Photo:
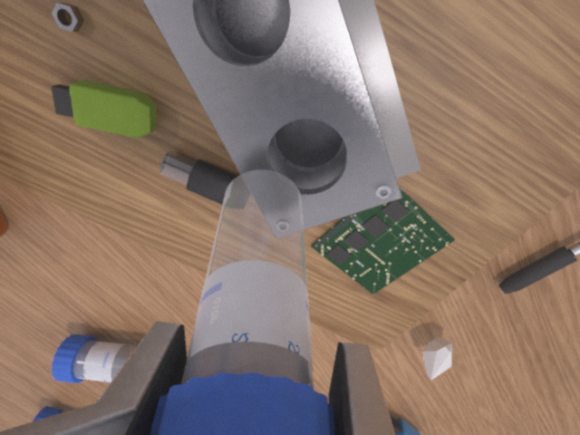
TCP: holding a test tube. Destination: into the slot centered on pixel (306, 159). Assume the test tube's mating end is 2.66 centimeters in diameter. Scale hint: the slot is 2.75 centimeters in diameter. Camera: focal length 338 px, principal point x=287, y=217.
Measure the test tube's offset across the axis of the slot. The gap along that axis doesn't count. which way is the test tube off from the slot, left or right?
left
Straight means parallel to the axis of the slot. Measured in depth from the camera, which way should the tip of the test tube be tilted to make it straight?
Away from the camera
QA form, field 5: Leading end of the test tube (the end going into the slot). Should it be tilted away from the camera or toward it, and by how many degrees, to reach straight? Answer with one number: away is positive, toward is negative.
7°
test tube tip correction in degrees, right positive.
7
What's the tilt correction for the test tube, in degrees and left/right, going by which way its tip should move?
7° right
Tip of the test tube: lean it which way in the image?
Right
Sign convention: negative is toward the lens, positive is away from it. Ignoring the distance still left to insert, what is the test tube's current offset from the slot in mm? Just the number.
16
